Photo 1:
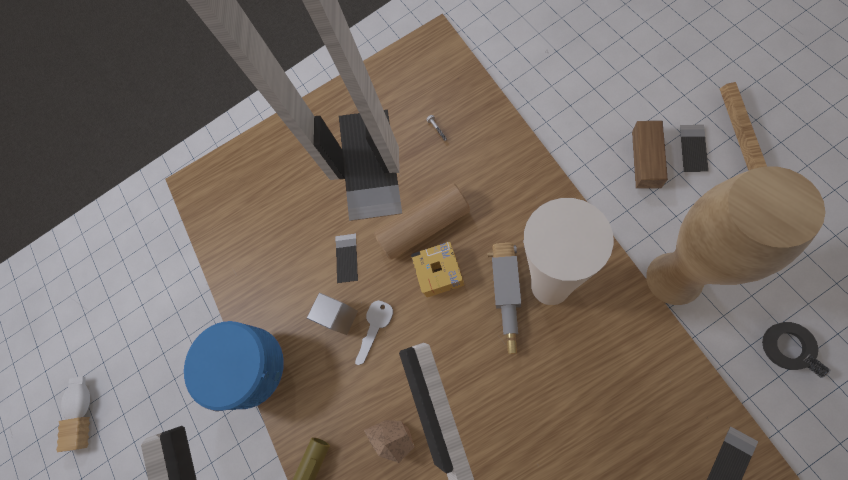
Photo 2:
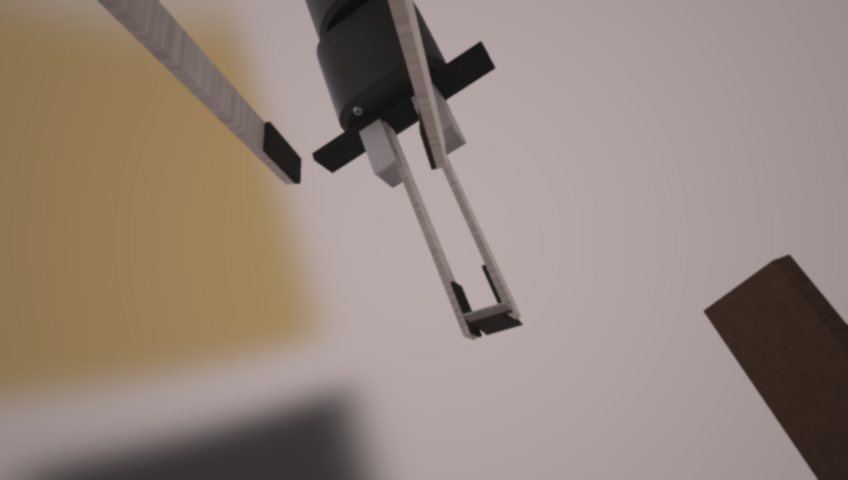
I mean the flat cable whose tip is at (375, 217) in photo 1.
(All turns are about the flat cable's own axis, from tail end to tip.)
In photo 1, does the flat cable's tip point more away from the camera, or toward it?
Toward

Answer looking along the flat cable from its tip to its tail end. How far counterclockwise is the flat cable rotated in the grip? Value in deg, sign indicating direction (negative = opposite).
-8
